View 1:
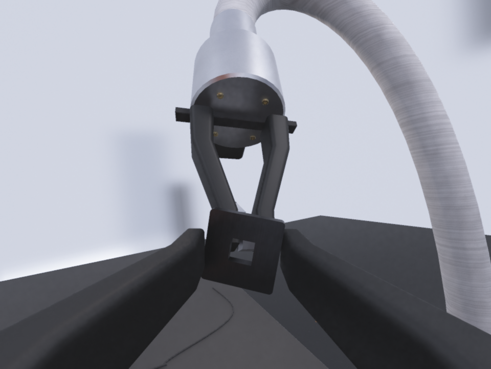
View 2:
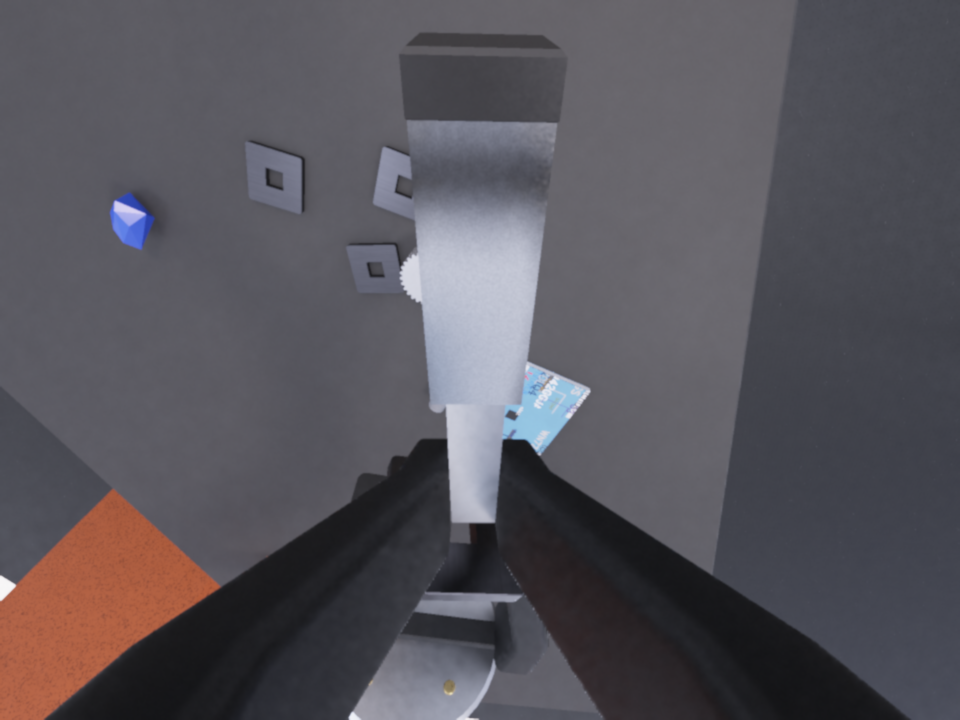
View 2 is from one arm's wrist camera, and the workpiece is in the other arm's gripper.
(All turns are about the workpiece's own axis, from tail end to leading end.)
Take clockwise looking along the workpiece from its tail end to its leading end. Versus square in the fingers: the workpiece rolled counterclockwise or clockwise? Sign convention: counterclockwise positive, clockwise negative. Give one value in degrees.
-9

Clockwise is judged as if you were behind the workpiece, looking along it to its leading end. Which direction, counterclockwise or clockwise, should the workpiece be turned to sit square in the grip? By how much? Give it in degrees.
counterclockwise, 9°

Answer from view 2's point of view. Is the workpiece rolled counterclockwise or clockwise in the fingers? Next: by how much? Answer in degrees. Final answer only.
counterclockwise, 9°
